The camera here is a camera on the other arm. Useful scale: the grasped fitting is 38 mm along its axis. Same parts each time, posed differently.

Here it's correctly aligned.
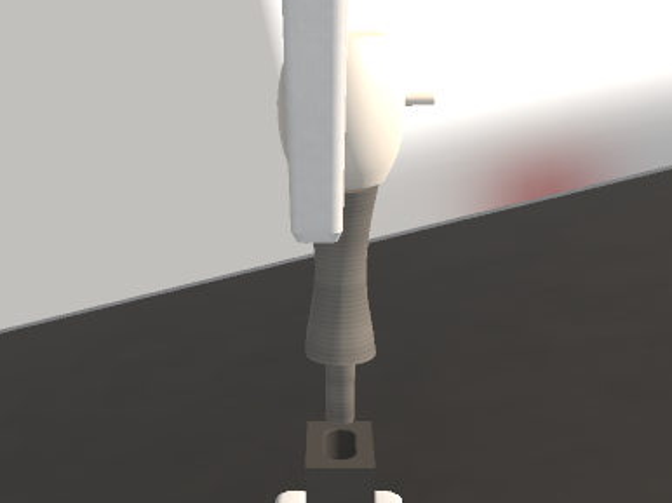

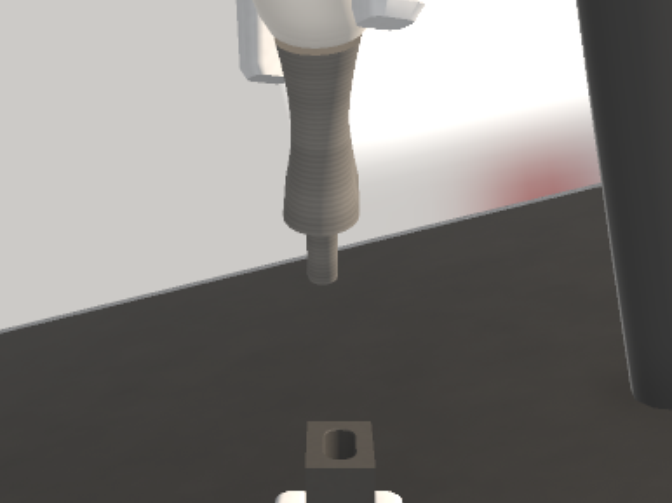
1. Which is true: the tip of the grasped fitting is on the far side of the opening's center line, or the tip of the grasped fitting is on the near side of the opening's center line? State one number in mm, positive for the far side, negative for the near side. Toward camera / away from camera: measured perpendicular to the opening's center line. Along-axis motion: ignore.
0
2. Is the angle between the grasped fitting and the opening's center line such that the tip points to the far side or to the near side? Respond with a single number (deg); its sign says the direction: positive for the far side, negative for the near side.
20
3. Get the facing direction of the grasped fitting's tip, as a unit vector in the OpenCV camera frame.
[0.05, 0.73, 0.68]

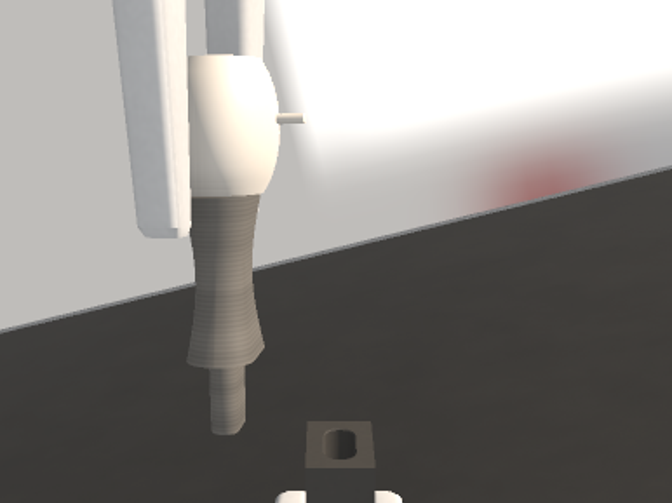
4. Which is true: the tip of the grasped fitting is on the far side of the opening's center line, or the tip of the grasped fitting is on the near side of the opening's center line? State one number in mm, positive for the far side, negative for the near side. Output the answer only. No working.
1
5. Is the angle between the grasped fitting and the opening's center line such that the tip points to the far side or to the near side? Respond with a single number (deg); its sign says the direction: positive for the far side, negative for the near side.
-9
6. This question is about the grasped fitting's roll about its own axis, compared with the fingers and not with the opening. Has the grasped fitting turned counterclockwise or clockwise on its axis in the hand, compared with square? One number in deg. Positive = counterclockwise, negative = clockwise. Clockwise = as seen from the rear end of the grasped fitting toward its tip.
11
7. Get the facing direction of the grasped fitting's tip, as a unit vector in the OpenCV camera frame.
[0.02, 0.97, 0.25]

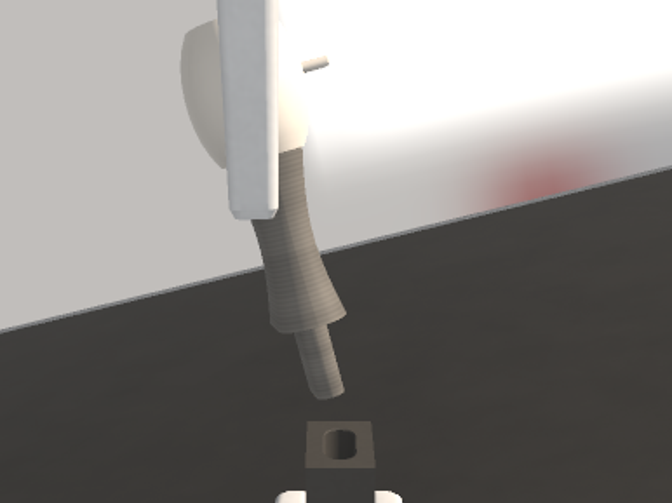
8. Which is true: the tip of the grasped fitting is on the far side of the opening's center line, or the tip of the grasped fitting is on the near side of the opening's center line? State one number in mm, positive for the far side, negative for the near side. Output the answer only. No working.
0
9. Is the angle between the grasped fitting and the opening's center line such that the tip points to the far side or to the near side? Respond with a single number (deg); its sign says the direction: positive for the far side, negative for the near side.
-9
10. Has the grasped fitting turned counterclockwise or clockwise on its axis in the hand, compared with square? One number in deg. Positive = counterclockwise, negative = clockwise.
8
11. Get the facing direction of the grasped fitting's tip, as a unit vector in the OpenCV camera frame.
[0.27, 0.94, 0.23]

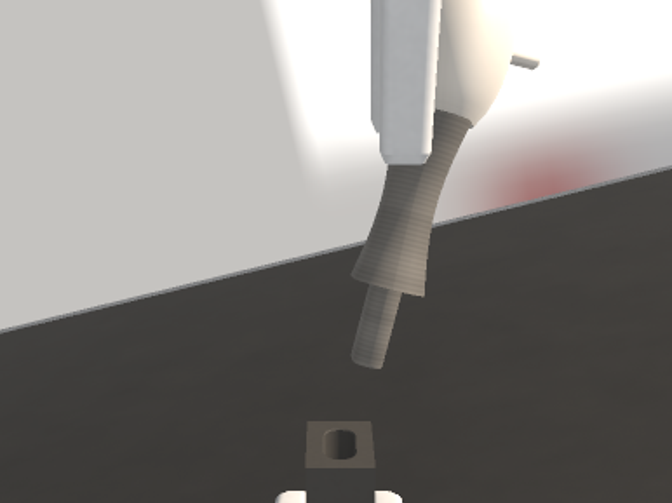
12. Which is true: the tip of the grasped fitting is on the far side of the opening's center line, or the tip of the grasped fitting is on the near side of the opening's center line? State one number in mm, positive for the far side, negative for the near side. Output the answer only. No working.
-2
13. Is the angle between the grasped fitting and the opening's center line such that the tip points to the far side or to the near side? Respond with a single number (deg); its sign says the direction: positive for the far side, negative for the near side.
-15
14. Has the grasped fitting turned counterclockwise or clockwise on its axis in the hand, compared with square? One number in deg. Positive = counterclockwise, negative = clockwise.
-2
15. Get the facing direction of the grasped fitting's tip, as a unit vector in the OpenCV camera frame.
[-0.24, 0.96, 0.17]
